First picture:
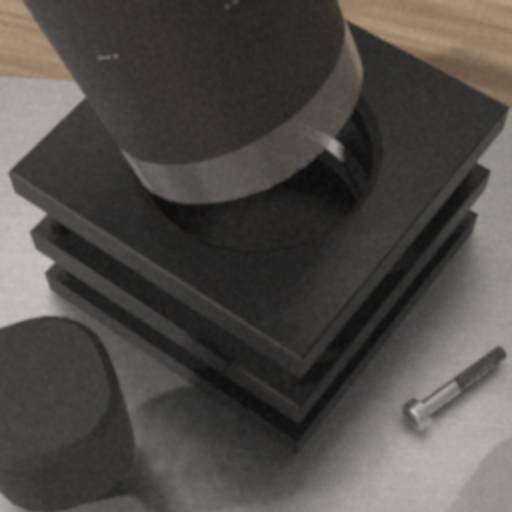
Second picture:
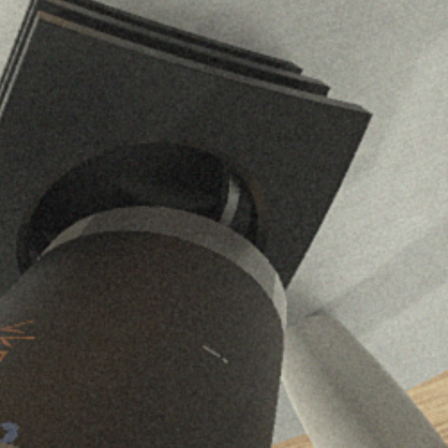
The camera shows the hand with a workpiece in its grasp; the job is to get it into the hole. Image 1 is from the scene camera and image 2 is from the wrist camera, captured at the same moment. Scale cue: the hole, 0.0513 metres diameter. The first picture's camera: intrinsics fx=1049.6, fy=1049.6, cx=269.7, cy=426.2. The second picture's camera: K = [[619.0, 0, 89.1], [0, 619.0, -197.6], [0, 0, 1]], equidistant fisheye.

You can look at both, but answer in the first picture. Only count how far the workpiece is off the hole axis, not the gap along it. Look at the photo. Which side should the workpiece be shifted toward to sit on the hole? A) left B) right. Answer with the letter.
B
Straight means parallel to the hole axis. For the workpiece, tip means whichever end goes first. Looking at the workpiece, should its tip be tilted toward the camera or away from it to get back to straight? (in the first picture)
away
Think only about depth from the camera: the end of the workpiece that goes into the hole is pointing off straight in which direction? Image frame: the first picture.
Toward the camera
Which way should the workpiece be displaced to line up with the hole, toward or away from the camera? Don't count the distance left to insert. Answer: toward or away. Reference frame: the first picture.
away
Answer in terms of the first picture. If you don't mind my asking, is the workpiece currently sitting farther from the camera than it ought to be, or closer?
closer
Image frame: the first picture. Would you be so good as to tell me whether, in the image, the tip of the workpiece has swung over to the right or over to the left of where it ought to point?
It has swung 21° over to the right.
